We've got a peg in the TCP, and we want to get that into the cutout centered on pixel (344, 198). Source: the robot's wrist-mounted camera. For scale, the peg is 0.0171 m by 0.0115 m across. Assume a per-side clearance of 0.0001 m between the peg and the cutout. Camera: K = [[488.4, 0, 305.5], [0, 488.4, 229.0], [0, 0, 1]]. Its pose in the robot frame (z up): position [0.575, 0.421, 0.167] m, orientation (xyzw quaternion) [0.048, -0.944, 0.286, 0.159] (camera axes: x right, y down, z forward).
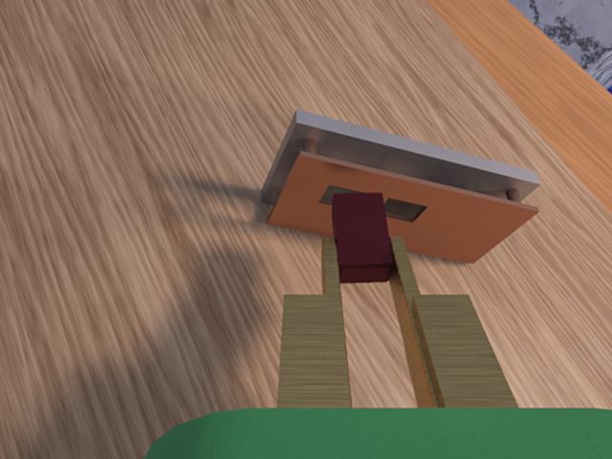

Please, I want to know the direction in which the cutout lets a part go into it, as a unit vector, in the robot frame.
[0.00, -1.00, 0.00]
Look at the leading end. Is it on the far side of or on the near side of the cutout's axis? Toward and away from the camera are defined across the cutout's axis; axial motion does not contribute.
near side
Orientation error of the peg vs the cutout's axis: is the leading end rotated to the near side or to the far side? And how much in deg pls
far side, 1°
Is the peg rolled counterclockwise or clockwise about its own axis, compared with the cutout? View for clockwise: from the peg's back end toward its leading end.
counterclockwise
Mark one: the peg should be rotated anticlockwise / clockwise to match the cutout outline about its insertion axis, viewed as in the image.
clockwise
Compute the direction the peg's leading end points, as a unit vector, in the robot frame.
[0.03, -1.00, -0.03]
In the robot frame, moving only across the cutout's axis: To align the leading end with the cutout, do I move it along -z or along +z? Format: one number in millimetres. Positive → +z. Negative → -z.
-11.6
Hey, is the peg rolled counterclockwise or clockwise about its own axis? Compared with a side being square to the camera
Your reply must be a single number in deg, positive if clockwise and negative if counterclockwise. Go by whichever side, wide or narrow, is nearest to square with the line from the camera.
9
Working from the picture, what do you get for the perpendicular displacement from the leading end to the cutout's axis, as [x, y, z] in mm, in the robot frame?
[-0.9, 0.0, -11.6]
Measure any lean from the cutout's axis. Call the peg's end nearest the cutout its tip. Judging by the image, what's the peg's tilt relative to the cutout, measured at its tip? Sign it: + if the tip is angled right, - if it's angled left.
-2°
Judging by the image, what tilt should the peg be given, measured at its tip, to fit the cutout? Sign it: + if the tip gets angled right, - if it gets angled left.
2°
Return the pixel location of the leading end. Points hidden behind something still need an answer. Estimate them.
(356, 201)
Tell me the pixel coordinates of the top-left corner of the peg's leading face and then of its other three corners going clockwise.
(335, 193), (378, 192), (375, 209), (334, 210)
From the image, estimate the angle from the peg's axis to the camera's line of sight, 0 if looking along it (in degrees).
53°
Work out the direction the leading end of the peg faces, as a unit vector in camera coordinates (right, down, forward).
[-0.03, -0.82, 0.57]
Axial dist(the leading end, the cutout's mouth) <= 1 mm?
no
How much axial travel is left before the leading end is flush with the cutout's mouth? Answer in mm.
9.9 mm
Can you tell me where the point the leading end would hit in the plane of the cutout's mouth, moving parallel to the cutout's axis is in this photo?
(354, 179)
